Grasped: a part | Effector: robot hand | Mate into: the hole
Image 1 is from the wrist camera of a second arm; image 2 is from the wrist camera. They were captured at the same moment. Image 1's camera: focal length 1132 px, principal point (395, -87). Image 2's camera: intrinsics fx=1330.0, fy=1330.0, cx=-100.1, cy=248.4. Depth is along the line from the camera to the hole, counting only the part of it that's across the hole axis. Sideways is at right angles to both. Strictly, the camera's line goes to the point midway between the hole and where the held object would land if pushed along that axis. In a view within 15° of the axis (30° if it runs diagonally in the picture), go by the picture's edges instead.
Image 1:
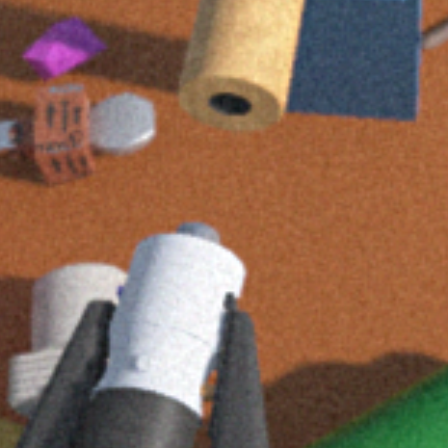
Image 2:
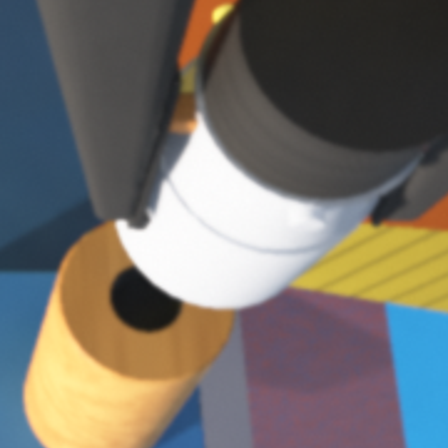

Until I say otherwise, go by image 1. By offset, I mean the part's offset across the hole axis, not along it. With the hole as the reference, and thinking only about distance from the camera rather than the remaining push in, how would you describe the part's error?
Closer to the camera than the target

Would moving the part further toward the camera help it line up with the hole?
No

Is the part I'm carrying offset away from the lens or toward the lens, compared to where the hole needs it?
It's offset toward the lens.

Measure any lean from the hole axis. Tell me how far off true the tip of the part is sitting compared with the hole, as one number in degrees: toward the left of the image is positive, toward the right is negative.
-4°

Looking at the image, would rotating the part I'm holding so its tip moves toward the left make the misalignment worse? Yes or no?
No

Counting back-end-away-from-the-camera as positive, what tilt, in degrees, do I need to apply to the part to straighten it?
3 degrees

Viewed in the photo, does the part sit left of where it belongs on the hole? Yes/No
Yes

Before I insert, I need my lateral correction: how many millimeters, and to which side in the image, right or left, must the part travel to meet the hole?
0.8 mm, right
